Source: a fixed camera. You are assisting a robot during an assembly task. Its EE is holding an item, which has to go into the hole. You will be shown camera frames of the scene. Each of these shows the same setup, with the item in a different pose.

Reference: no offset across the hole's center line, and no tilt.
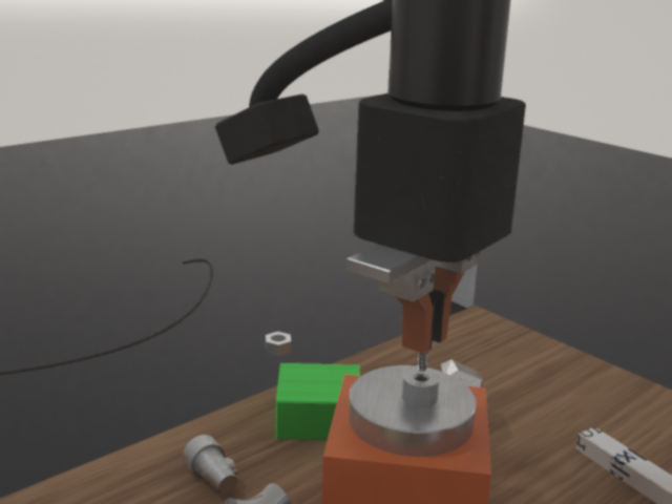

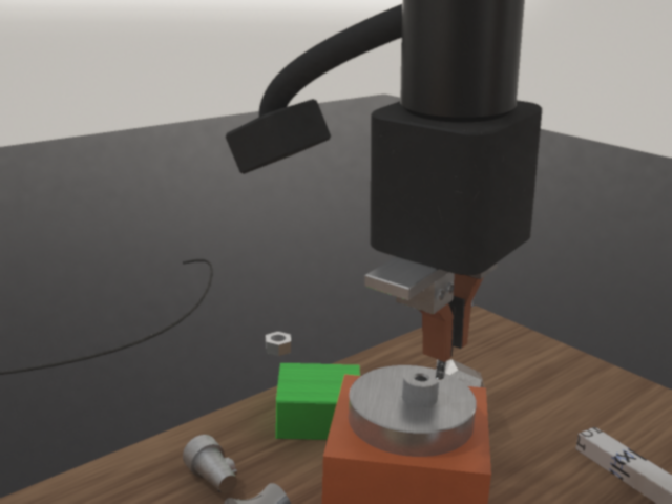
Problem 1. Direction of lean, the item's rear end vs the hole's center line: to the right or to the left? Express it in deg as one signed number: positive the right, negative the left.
4
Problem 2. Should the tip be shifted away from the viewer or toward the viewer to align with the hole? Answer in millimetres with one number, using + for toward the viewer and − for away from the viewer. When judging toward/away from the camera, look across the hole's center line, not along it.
-4.6
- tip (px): (439, 378)

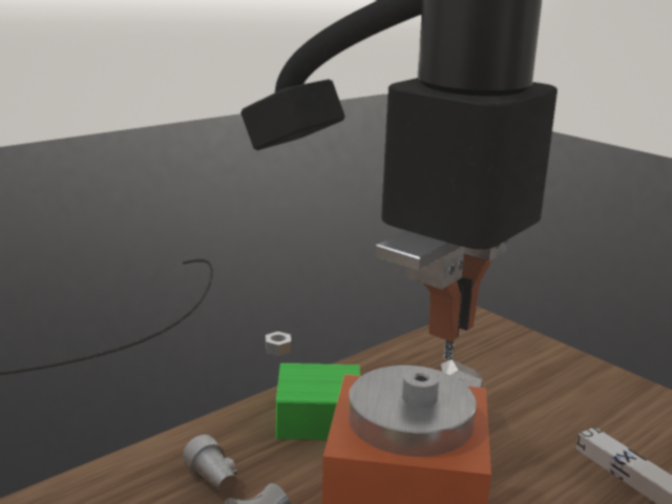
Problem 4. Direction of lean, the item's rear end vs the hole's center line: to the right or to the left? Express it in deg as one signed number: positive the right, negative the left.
0
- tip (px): (448, 358)

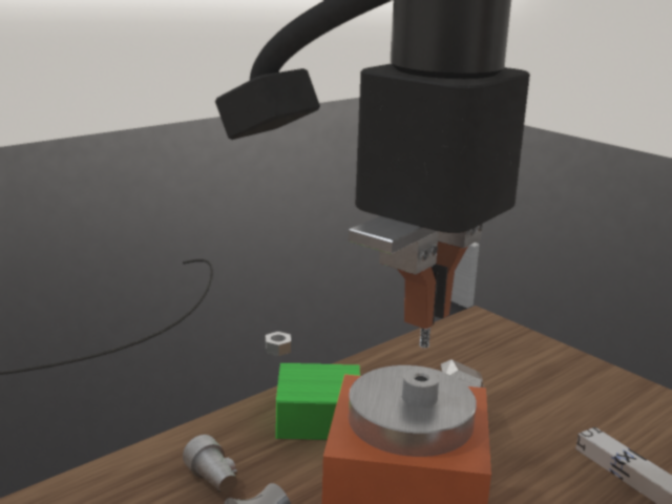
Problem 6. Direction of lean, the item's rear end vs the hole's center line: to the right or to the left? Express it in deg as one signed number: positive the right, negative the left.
0
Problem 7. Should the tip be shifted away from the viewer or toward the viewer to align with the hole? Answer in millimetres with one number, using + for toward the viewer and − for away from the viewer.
0.1
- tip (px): (424, 346)

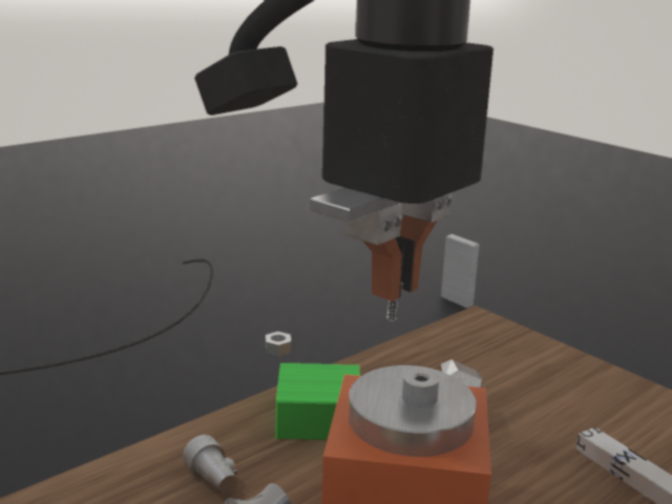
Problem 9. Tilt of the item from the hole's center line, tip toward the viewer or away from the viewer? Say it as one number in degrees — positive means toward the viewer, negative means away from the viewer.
-1
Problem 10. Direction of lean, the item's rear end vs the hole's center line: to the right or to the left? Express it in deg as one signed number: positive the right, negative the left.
3
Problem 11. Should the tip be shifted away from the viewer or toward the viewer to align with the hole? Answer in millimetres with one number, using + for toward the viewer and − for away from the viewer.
9.1
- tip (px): (391, 318)

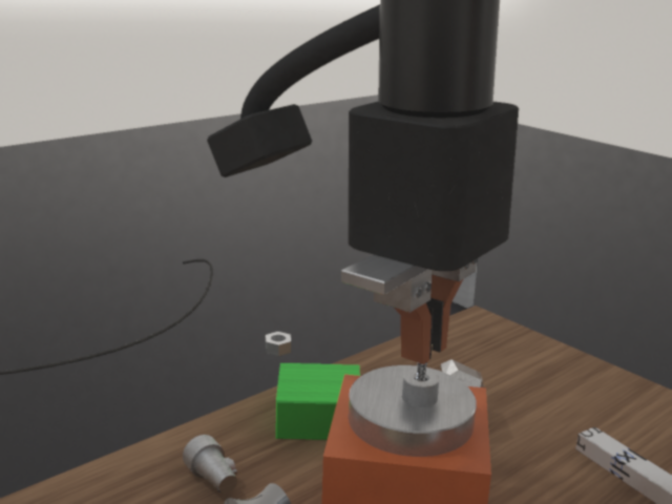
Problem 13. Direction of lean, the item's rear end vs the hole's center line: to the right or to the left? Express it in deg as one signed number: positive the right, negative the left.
2
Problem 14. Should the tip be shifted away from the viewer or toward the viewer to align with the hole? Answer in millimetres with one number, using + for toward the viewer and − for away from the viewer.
-7.0
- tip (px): (420, 379)
